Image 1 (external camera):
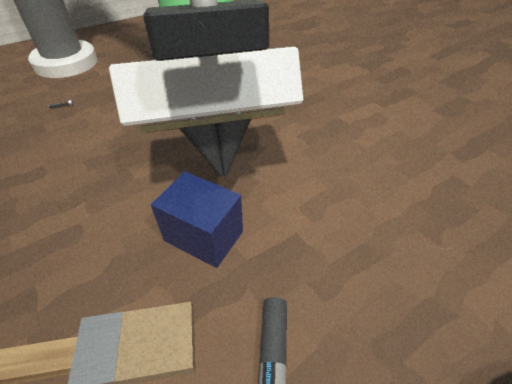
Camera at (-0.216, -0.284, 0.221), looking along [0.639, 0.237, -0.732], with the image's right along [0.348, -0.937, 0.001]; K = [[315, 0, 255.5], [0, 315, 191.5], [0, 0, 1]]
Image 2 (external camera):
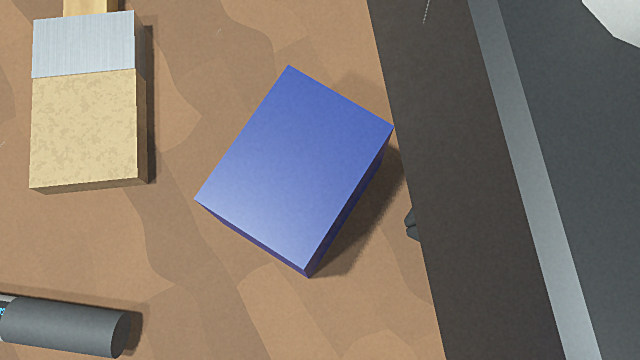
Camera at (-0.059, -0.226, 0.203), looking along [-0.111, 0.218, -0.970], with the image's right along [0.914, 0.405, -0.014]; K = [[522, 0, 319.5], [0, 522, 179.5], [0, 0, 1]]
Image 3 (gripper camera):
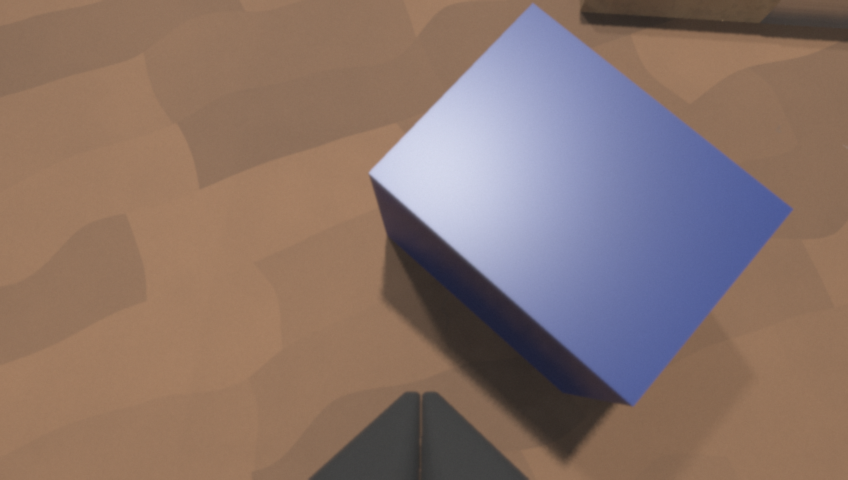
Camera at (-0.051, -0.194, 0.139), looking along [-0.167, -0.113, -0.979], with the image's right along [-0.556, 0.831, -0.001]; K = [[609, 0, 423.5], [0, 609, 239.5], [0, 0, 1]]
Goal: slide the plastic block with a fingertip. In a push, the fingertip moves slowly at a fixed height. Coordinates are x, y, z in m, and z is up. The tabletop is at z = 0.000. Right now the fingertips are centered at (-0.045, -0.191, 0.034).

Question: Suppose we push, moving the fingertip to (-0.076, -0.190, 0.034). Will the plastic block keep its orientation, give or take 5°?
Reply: Yes

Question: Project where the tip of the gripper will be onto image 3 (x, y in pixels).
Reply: (527, 258)

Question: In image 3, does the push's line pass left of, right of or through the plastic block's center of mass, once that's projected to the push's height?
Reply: Through it
